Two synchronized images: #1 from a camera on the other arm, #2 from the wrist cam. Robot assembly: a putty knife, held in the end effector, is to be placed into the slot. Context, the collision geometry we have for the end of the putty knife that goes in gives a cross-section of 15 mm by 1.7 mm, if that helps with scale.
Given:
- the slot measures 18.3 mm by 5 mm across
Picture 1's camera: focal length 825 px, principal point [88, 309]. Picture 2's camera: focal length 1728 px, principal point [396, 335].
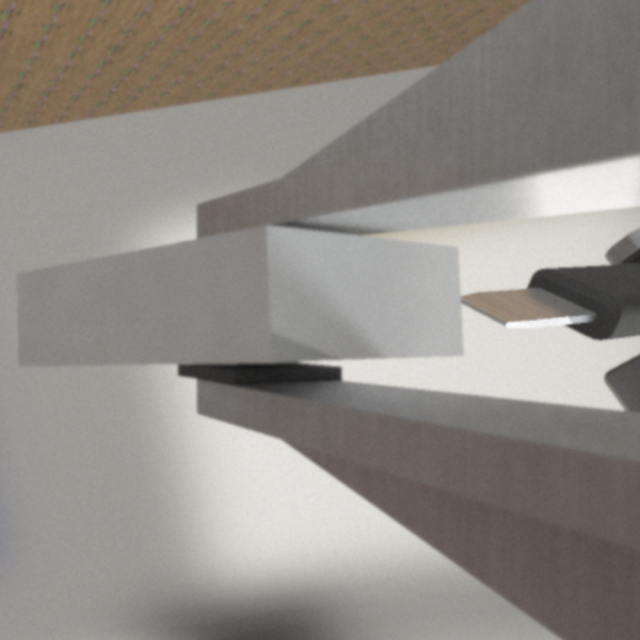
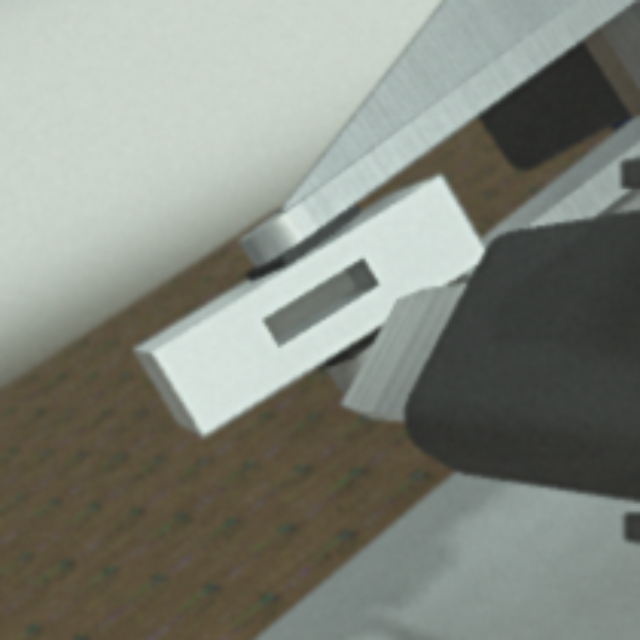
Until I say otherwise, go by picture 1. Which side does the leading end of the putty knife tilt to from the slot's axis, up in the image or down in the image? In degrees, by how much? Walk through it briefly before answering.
Leading end at [480, 311]
50 mm back along its center line: [611, 299]
If it were straight, that would be at [584, 314]
The difference has a component of 14.7 px up in the image
At about 3.98 px/mm, that's 14.7 / 3.98 = 3.7 mm
Its rear end leans asin(3.7 / 50) = 4° that way, so its leading end points down in the image
Final answer: 4 deg down
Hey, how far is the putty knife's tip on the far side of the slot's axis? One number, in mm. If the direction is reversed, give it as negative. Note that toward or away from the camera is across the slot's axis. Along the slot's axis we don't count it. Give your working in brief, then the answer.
Leading end at [480, 311], slot at [306, 316]
Gap along the axis ≈ 69.5 mm
Pushed straight in, it lands at [262, 305]
Its miss has a component of 44.7 px farther from the camera
Scale that way ≈ 4.75 px/mm
Offset = 44.7 / 4.75 = 9.4 mm
Final answer: +9.4
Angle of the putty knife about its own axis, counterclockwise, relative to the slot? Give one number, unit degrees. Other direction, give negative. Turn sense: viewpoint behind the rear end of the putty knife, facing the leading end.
+29
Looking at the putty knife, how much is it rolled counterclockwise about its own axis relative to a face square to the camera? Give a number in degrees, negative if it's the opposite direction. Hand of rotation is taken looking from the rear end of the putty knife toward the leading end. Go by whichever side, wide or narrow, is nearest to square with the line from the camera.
+30
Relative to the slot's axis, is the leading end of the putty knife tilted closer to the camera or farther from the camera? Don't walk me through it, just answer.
Farther
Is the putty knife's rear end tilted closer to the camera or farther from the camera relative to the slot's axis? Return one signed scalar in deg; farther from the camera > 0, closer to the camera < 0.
-7
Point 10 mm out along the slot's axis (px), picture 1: [345, 316]
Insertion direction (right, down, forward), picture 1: [-0.81, -0.02, -0.59]
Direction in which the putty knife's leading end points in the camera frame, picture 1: [-0.88, 0.06, -0.48]
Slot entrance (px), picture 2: [321, 302]
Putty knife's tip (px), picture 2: [372, 353]
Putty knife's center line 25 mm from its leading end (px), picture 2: [460, 352]
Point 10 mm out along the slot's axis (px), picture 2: [333, 301]
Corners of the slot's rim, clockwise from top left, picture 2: [261, 319], [363, 256], [380, 285], [278, 348]
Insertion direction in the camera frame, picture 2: [-0.22, 0.00, 0.98]
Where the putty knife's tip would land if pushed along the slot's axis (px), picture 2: [277, 347]
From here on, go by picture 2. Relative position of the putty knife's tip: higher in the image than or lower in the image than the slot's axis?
Lower
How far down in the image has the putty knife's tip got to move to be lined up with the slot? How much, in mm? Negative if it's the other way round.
-6.8
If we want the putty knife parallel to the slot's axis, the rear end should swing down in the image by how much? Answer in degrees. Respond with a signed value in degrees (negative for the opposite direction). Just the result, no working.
+1
